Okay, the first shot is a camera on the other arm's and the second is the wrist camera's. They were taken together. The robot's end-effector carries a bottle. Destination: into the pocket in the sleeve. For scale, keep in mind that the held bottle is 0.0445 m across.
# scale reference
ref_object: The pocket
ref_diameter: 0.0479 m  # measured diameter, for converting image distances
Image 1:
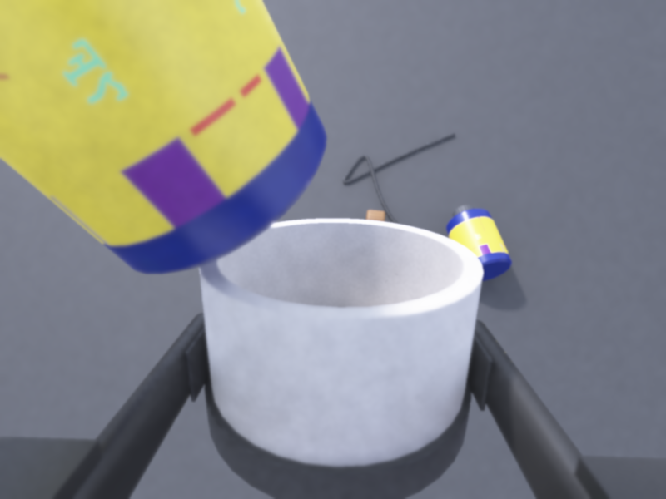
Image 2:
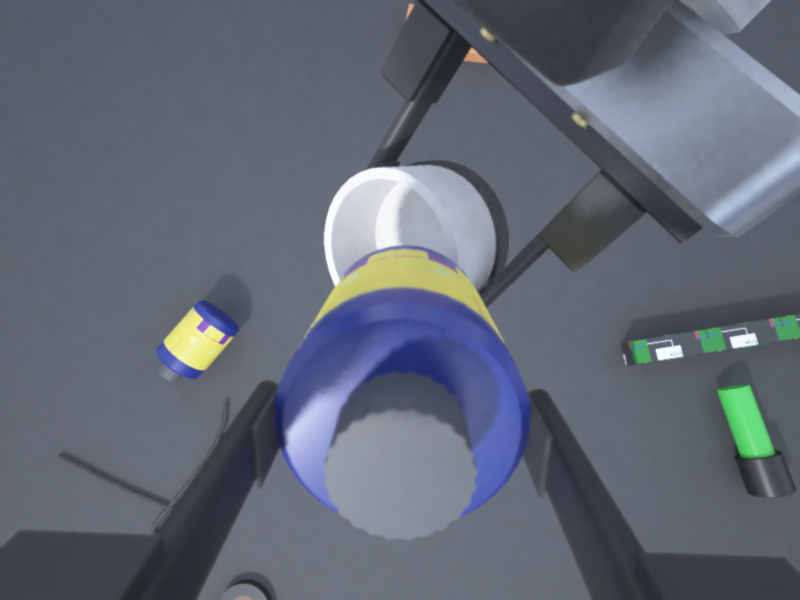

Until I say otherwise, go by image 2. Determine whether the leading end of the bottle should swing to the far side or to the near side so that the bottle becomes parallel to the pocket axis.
Near side
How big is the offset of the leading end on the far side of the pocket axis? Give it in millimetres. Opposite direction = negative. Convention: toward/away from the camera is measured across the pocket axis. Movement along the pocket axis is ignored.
-7.9
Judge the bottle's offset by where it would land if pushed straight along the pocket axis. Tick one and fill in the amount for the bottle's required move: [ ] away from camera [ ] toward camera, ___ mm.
Away from camera, 7.9 mm
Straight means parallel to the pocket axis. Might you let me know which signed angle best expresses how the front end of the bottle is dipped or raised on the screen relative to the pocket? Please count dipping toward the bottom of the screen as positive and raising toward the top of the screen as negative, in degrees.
-13°
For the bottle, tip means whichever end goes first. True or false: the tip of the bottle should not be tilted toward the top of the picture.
True
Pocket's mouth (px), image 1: (340, 252)
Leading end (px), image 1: (228, 191)
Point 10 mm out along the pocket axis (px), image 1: (341, 203)
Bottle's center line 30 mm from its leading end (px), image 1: (108, 36)
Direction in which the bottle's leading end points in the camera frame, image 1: [0.41, 0.66, 0.63]
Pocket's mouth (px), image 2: (384, 254)
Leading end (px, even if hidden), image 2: (404, 318)
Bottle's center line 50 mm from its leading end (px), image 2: (402, 402)
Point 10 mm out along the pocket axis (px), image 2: (364, 260)
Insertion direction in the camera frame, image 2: [0.58, -0.26, 0.77]
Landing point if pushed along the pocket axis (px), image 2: (426, 307)
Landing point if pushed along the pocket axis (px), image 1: (232, 247)
